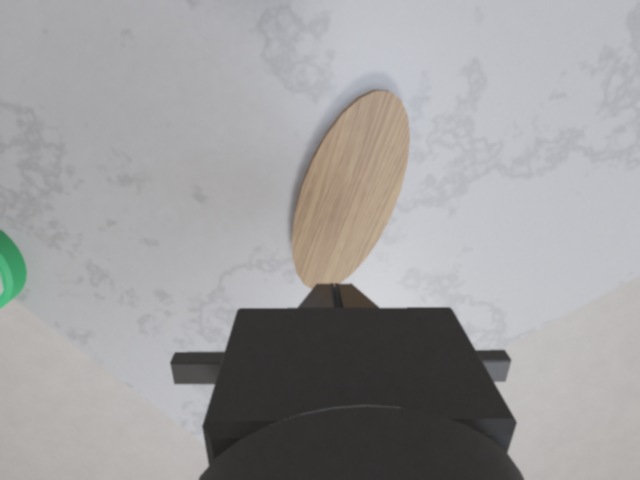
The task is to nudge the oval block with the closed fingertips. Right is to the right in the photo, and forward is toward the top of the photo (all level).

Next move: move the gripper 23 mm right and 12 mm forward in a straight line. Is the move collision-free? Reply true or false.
true
